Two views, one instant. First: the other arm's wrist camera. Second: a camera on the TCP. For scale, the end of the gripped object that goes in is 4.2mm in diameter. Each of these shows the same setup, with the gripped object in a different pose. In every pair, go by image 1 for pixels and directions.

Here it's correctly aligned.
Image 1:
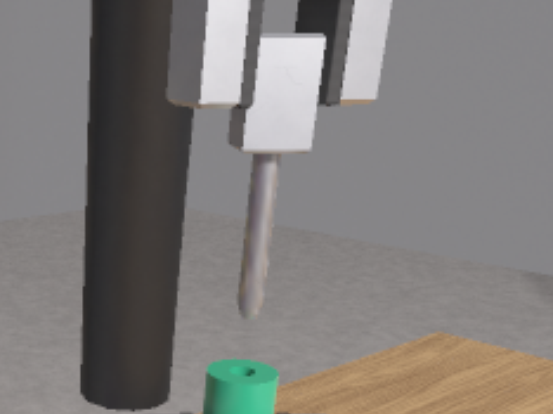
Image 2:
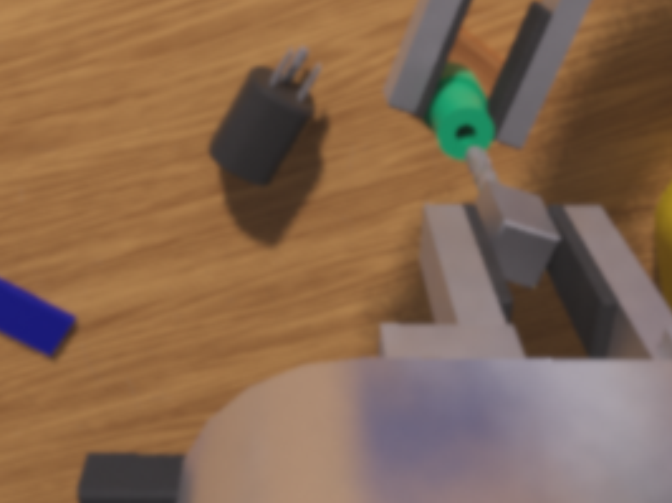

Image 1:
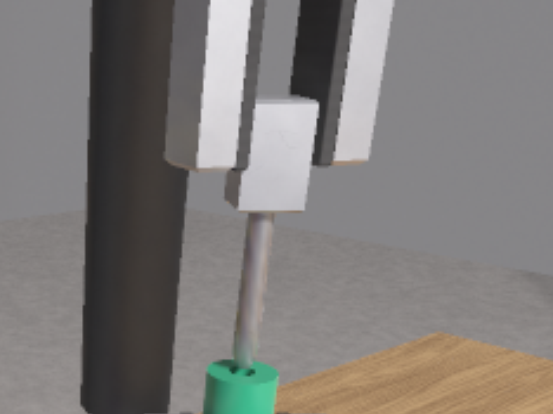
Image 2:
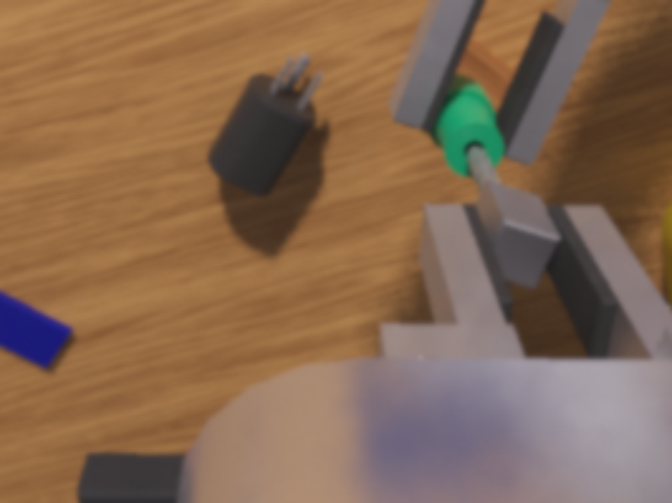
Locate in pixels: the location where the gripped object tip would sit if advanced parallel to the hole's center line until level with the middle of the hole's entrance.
x=242, y=371

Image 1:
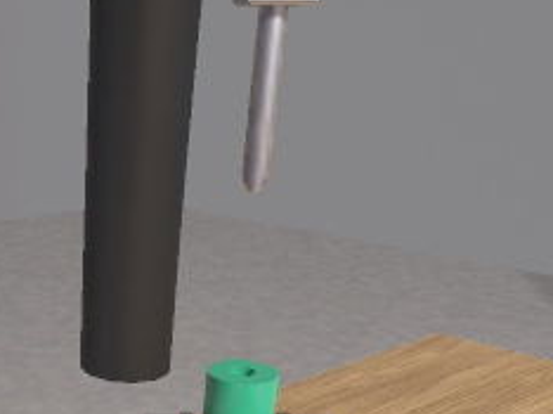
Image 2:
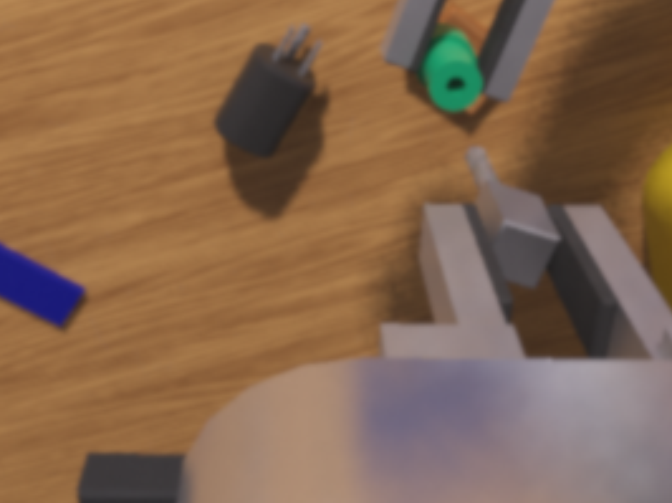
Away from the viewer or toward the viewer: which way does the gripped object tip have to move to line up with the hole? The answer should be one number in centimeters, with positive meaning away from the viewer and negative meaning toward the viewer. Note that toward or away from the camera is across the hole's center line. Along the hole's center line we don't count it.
-0.36
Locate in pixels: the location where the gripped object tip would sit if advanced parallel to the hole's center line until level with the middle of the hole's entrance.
x=234, y=363
